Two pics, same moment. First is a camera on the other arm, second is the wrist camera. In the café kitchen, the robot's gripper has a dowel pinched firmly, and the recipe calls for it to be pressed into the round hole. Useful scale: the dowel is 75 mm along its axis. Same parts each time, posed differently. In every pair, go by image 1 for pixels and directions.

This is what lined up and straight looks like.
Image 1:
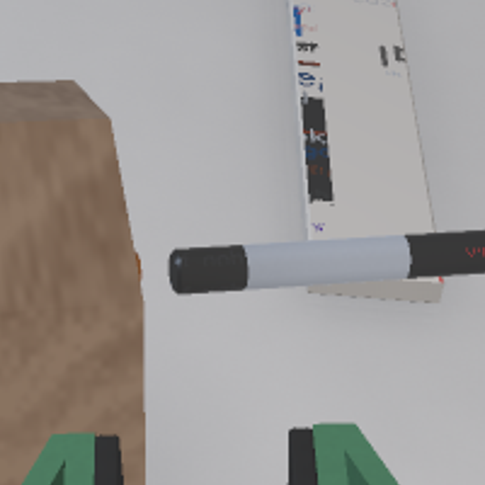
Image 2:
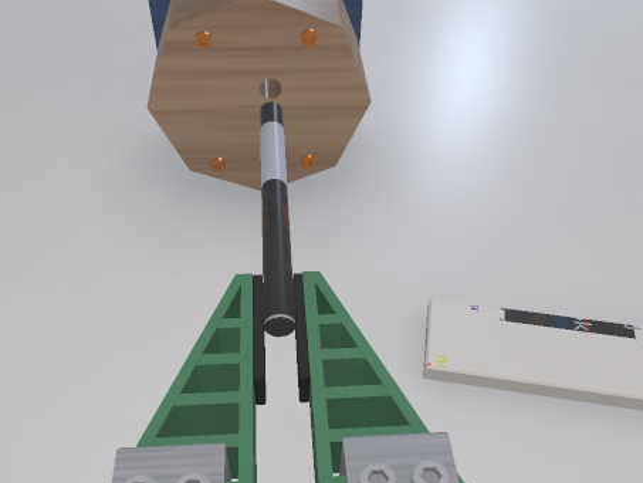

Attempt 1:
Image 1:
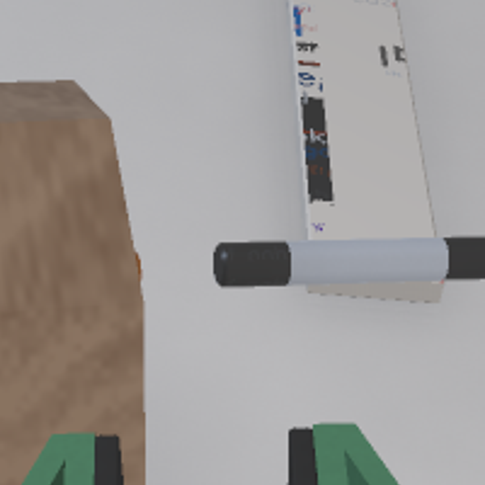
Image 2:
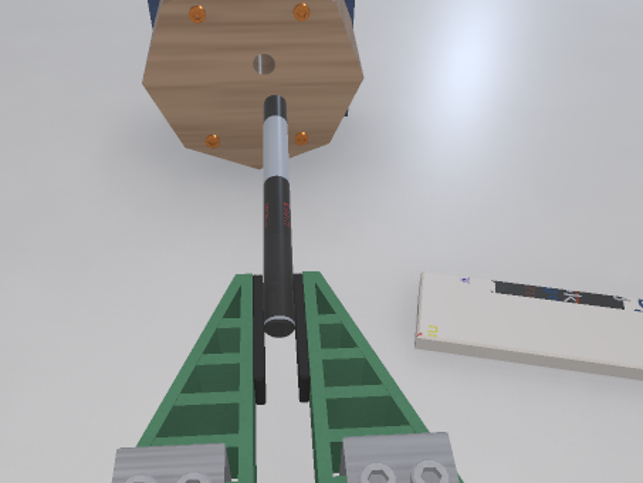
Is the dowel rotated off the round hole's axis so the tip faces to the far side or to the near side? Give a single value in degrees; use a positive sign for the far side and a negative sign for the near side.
-1
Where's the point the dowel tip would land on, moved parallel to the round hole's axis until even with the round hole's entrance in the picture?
[88, 273]
